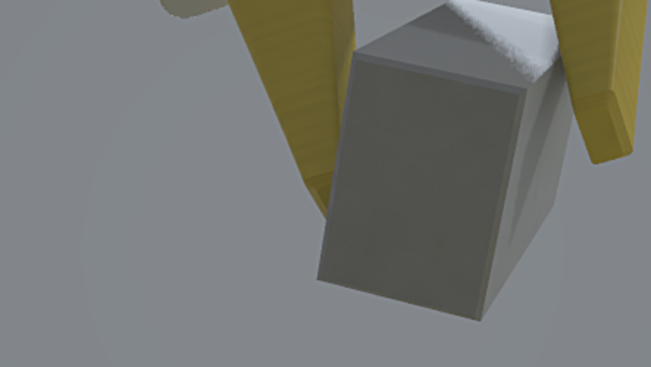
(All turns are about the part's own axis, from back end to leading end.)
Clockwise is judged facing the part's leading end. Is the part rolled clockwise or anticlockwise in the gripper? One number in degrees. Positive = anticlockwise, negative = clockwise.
-28
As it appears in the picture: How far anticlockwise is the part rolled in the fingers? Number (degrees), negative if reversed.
-28
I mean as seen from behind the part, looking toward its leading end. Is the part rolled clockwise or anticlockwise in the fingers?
anticlockwise
